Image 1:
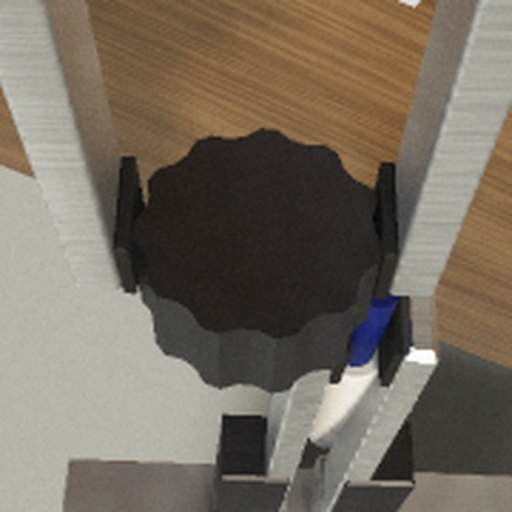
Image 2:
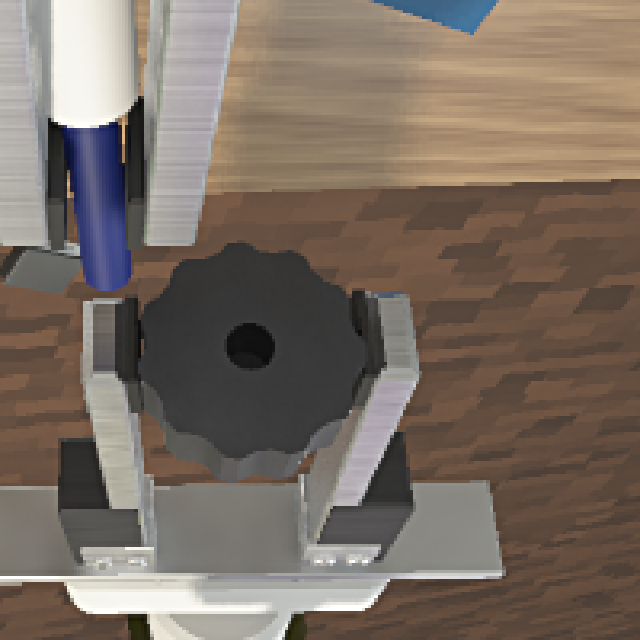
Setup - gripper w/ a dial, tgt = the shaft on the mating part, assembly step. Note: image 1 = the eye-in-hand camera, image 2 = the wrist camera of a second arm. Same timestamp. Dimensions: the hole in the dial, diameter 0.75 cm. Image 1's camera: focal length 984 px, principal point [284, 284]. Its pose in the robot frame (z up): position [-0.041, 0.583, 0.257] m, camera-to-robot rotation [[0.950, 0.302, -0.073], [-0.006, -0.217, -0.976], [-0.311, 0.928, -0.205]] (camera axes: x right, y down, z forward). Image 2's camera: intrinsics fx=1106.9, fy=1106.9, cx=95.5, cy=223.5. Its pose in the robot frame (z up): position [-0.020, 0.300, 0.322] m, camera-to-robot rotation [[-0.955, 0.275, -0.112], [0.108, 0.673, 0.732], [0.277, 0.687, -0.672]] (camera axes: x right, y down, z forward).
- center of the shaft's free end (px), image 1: [380, 287]
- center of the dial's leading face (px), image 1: [256, 289]
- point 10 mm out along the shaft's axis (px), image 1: [388, 266]
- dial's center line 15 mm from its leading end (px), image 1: [258, 235]
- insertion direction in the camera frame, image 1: [-0.03, 0.33, 0.94]
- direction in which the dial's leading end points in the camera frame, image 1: [-0.04, 0.51, 0.86]
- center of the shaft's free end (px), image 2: [107, 270]
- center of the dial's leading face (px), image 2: [250, 346]
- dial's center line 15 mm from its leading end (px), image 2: [244, 375]
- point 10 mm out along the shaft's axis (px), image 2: [112, 306]
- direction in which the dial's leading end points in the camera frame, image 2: [-0.06, -0.42, -0.91]
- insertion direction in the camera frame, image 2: [-0.07, -0.58, -0.81]
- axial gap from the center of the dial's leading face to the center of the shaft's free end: 13.6 mm
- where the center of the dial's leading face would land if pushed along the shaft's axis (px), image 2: [254, 299]
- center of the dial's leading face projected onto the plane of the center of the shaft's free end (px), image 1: [255, 317]

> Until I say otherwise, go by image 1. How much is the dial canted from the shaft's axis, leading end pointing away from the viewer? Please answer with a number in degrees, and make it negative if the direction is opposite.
-11

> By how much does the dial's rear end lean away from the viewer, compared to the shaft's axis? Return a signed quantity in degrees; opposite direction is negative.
11

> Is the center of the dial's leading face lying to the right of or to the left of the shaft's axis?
left

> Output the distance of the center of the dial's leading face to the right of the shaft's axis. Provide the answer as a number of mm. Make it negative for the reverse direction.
-19.2

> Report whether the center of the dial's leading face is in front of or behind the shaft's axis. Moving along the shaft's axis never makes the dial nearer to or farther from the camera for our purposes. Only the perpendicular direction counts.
in front

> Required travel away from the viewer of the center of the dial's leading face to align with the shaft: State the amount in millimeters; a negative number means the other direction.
9.5

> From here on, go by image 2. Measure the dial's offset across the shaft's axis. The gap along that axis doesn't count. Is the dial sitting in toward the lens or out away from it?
in
